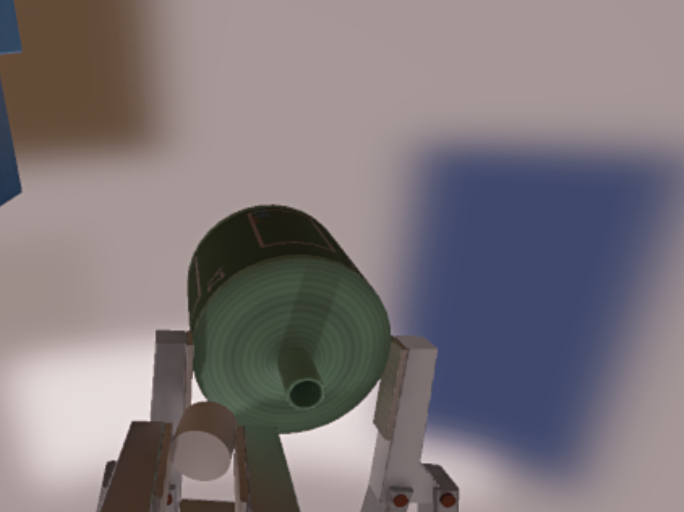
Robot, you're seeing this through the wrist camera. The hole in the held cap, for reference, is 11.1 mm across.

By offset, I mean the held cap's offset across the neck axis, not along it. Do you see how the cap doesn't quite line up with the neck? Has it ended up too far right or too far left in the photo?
It's ended up too far left.
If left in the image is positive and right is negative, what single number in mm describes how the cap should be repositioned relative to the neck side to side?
-26.2 mm
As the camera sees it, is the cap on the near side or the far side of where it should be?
the far side
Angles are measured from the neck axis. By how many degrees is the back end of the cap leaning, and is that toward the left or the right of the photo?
14°, toward the left.
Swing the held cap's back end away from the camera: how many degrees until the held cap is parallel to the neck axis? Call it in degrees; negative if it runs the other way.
3
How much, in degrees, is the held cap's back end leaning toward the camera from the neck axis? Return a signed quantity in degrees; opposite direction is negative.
3
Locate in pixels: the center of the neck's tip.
[306, 394]
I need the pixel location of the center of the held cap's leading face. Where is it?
[209, 424]
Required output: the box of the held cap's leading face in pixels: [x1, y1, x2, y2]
[181, 400, 238, 448]
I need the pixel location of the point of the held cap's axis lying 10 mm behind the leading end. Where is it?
[202, 448]
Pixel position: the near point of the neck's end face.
[303, 378]
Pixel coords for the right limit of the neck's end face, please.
[325, 390]
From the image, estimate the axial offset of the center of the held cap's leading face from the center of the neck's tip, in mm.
1.9
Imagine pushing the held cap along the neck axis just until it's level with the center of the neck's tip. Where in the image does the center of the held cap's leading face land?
[209, 420]
